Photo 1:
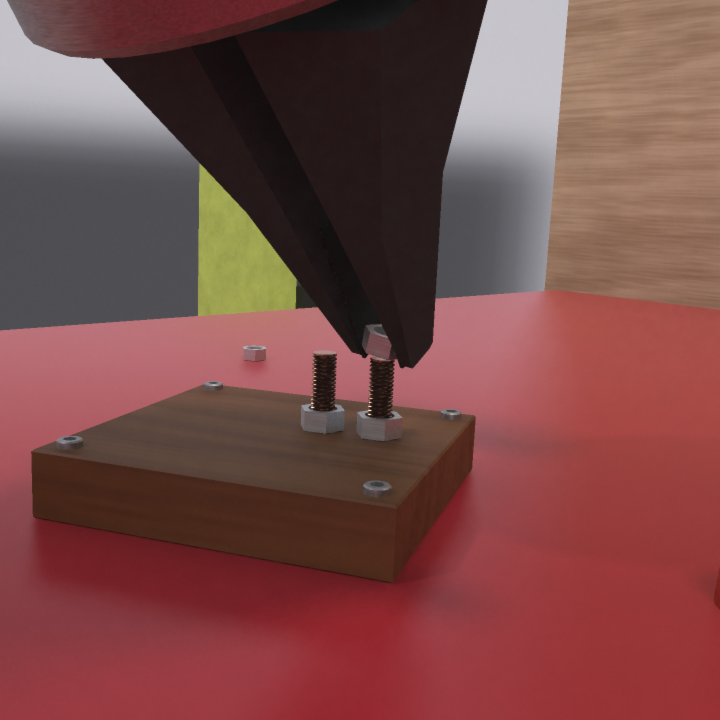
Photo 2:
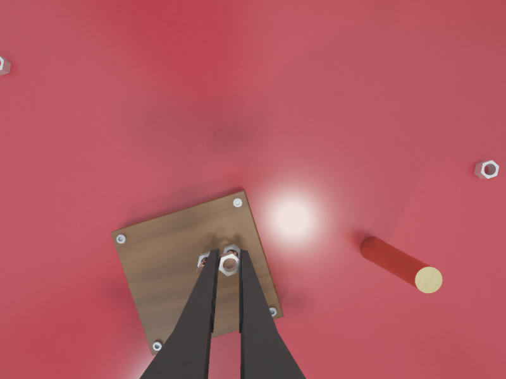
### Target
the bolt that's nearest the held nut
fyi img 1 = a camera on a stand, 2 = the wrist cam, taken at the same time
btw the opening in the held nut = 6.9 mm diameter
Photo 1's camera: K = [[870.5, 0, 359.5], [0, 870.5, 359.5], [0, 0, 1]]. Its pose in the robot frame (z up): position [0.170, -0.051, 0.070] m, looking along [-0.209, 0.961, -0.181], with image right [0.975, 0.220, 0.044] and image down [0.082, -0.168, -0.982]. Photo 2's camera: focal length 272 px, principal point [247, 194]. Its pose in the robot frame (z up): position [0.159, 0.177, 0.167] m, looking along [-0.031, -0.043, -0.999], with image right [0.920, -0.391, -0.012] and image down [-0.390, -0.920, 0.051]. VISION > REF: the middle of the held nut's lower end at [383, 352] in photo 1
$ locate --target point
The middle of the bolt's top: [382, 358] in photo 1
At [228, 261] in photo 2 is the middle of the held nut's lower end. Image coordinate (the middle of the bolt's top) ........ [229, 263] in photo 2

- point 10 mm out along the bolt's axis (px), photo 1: [384, 315]
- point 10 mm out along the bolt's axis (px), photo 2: [228, 269]
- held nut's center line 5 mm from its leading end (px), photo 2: [229, 265]
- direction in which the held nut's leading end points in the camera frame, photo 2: [-0.21, -0.07, 0.98]
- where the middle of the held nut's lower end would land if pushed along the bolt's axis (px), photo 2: [228, 261]
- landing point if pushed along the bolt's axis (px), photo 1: [382, 357]
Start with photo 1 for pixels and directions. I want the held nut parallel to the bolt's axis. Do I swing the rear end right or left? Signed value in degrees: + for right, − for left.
-10
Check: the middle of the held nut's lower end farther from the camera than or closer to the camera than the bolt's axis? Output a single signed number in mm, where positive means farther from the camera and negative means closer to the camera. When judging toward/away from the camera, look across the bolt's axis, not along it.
1.3
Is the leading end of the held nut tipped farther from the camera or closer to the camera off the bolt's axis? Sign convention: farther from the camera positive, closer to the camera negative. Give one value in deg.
8
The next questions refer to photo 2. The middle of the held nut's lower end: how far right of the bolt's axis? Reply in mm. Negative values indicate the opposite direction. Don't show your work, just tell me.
-0.9
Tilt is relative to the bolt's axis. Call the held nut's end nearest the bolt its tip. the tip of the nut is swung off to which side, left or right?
left
